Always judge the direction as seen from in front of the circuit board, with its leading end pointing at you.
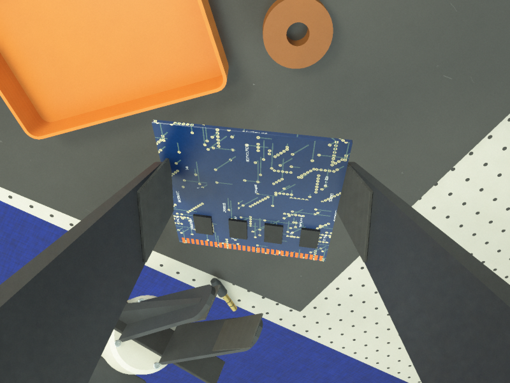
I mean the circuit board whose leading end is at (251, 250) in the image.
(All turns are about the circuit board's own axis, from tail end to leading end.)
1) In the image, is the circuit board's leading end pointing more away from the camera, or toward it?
Away
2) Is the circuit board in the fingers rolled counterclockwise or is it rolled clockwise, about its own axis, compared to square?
Counterclockwise
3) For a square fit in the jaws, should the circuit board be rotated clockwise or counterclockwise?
Clockwise
